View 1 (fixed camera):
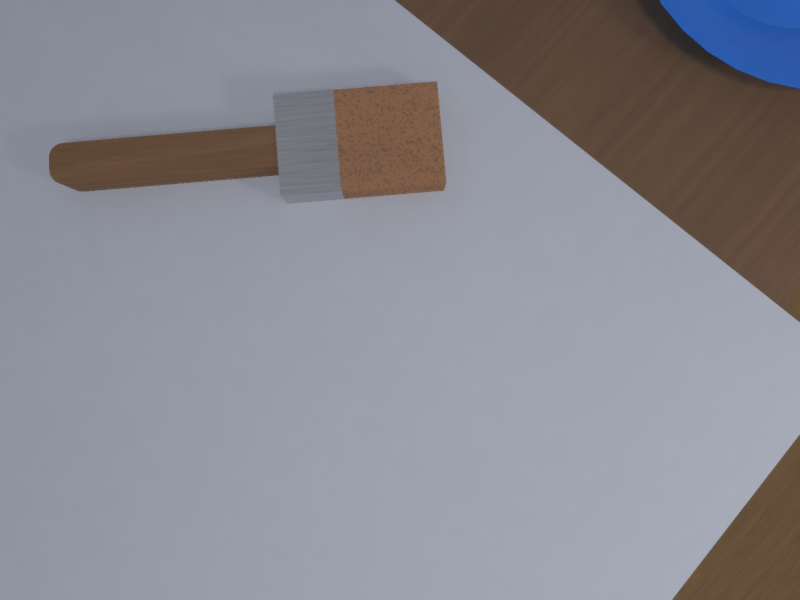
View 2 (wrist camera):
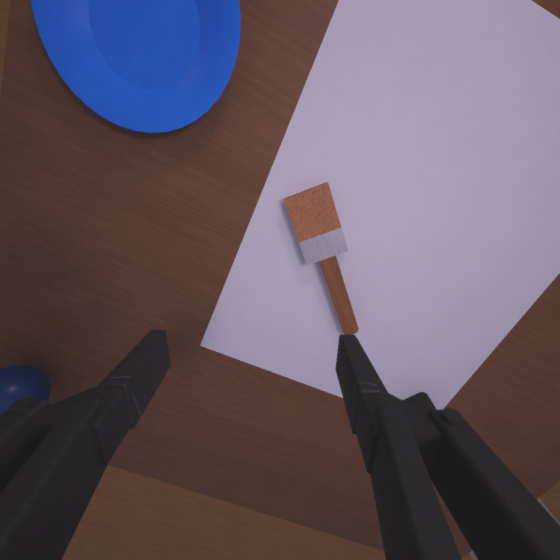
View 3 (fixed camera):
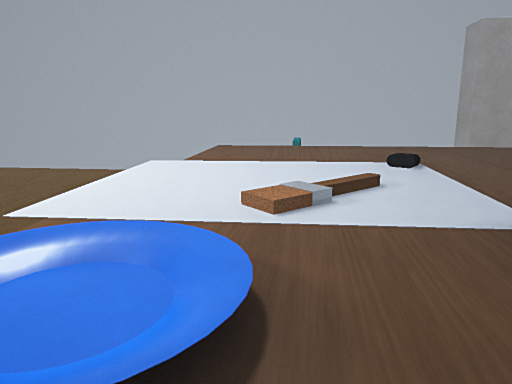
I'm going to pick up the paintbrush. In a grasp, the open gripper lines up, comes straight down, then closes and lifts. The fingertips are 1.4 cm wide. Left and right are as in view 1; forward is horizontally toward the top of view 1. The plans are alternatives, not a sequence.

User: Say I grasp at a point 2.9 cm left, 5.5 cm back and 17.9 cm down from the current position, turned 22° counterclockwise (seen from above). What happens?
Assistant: The fingers miss it, and close on air.

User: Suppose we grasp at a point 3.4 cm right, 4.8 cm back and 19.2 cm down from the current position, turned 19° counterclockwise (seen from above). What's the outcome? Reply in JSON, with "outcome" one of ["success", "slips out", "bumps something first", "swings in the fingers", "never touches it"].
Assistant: {"outcome": "success"}

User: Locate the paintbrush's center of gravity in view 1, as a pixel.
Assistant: (285, 149)

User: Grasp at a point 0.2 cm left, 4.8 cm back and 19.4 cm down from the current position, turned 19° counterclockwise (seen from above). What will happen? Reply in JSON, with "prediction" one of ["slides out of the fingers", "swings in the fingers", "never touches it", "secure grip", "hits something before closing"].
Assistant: {"prediction": "secure grip"}

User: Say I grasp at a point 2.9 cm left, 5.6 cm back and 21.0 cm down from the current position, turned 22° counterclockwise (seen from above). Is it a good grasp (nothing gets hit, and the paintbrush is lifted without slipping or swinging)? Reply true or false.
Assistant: false

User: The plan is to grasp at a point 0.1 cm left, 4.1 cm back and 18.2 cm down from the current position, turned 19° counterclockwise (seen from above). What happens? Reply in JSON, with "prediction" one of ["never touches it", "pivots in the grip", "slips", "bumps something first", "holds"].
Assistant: {"prediction": "never touches it"}
